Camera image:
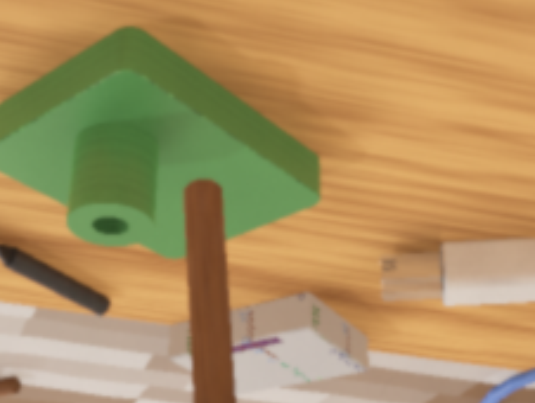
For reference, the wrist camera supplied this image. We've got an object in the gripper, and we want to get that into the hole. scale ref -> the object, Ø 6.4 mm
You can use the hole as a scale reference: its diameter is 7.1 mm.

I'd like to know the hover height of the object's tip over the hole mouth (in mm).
6.3 mm
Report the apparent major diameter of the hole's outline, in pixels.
38 px
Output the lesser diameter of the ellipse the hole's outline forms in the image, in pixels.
18 px
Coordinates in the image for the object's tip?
(202, 184)
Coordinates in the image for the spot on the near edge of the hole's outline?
(110, 216)
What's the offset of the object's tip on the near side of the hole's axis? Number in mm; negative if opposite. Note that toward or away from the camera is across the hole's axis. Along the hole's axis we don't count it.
27.2
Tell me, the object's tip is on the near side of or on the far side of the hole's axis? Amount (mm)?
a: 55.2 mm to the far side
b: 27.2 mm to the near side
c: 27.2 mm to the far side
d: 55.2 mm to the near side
b
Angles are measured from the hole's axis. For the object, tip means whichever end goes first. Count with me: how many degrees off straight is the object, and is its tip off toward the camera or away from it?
5 degrees, toward the camera.
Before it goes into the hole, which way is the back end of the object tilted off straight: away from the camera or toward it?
The back end is tilted 5° away from the camera.
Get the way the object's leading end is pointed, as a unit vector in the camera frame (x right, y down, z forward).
[-0.04, -0.92, 0.38]
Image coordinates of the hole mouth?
(110, 225)
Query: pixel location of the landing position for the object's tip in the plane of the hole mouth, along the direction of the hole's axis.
(203, 151)
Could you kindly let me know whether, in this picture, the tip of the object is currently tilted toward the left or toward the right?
The tip is tilted toward the left.
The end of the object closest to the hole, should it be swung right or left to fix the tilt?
It should be swung right.
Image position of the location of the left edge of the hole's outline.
(91, 224)
